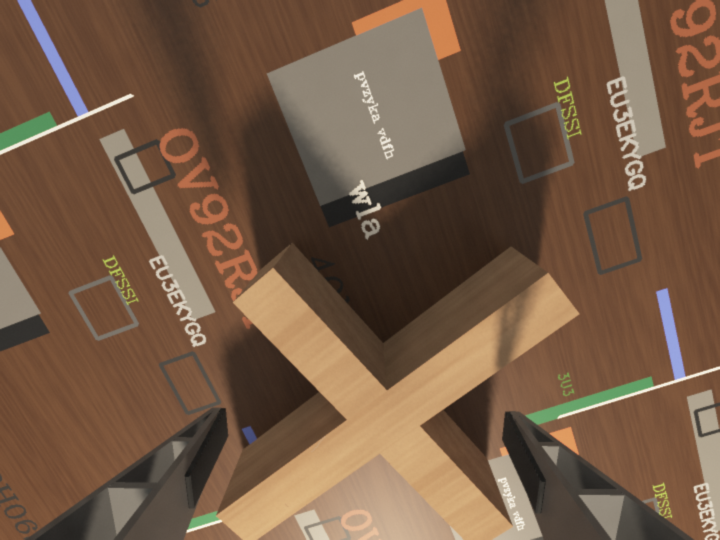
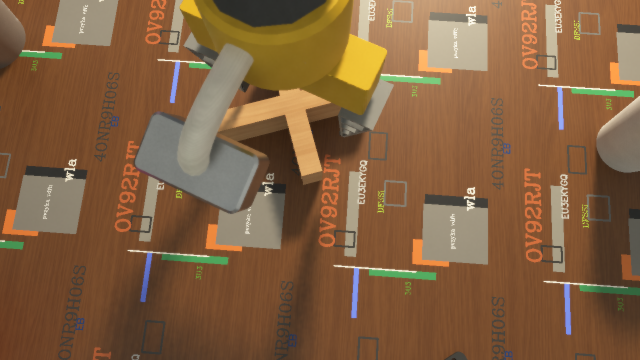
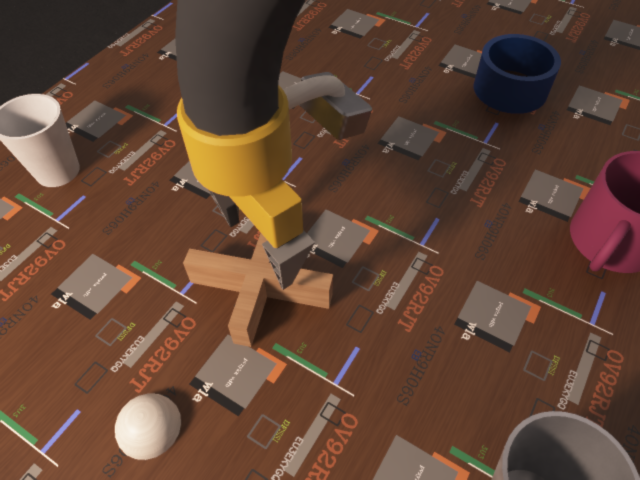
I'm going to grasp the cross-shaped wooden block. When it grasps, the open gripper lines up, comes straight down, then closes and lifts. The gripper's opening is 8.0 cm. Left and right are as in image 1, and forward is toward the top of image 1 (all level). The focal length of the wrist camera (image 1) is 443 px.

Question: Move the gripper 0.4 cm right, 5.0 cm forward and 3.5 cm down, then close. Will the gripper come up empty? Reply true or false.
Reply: true

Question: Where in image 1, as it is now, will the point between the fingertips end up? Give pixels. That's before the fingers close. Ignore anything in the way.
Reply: (377, 229)

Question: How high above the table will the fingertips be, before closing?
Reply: 1.0 cm
